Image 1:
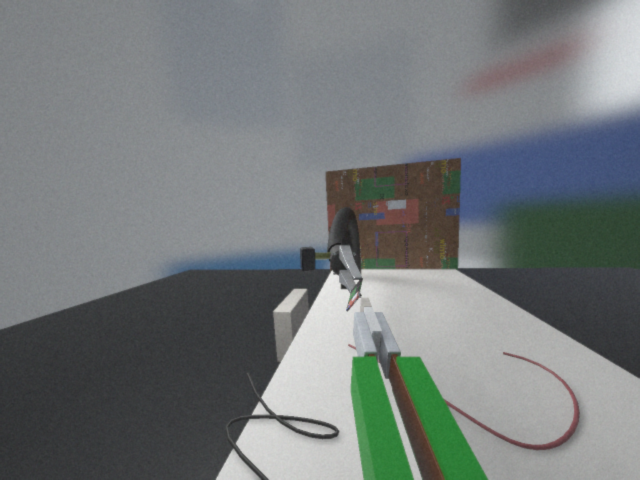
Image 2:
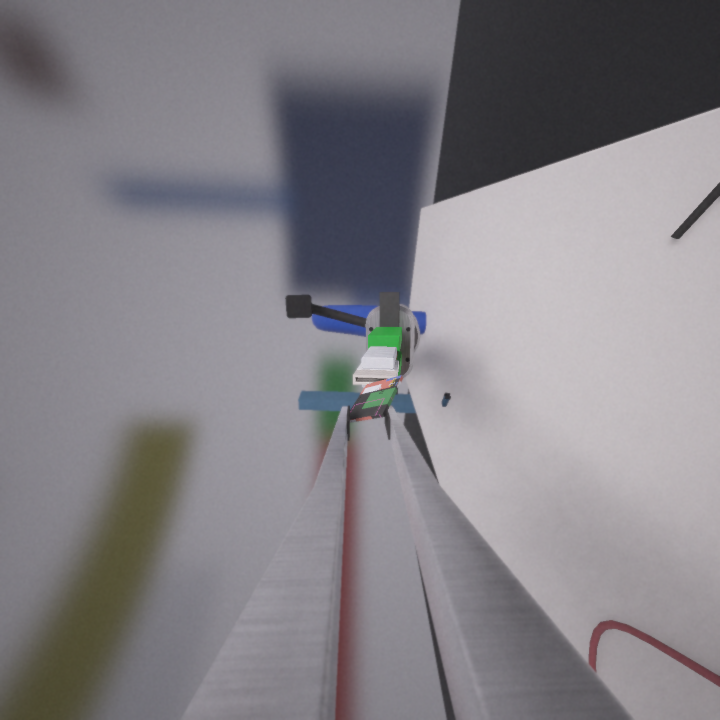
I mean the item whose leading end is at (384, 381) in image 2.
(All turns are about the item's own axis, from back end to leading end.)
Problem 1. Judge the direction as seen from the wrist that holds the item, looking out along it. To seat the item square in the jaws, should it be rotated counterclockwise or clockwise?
clockwise

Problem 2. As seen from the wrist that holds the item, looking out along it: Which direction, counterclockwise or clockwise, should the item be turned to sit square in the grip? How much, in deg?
clockwise, 31 degrees
